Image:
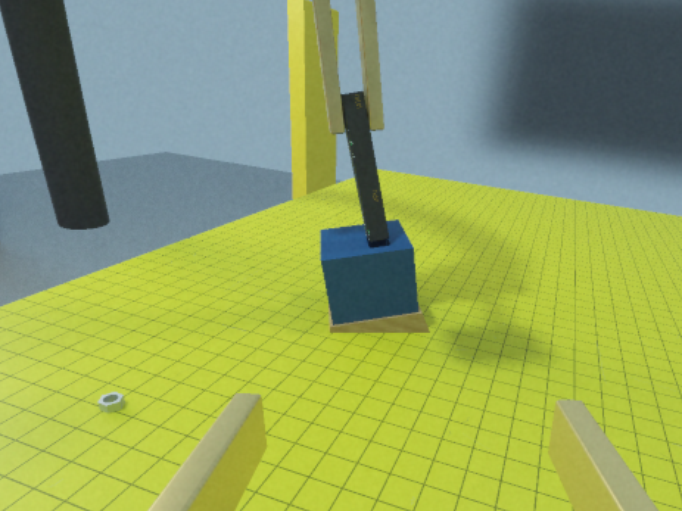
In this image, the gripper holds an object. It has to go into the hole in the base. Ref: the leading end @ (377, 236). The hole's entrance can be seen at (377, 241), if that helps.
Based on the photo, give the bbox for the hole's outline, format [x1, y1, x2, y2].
[365, 234, 390, 248]
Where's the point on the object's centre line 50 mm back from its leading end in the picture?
(362, 159)
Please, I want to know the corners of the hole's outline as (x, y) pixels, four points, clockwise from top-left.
(365, 236), (386, 234), (390, 245), (369, 248)
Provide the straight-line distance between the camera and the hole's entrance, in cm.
32.1 cm
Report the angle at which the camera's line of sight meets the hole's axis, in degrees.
71°
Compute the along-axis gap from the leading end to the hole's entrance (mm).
3.3 mm
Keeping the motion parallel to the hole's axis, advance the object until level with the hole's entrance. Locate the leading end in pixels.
(378, 241)
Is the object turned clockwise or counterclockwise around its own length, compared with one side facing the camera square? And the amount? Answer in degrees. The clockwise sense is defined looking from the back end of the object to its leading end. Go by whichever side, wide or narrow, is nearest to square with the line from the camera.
Counterclockwise, 5°
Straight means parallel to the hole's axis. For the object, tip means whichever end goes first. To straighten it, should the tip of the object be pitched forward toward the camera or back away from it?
The tip should be pitched back away from the camera.
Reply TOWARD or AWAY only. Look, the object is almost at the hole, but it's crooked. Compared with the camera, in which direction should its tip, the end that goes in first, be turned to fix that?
AWAY
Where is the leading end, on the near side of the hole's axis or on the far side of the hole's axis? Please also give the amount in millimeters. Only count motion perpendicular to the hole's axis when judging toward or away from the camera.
Unclear from this view: probably between 5.0 mm to the near side and 8.0 mm to the far side. A closer look or another angle would help.
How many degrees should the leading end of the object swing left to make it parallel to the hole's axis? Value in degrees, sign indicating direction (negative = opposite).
4
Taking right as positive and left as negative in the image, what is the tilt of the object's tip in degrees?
4°
